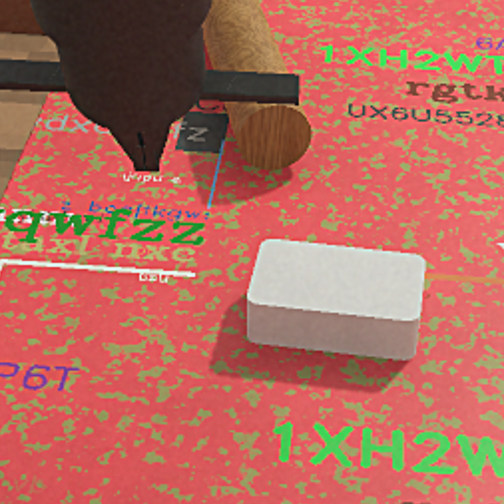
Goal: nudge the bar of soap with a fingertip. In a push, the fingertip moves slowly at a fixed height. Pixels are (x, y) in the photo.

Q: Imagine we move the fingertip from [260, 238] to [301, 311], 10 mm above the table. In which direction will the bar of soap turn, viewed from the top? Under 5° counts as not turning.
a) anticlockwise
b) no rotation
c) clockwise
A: a
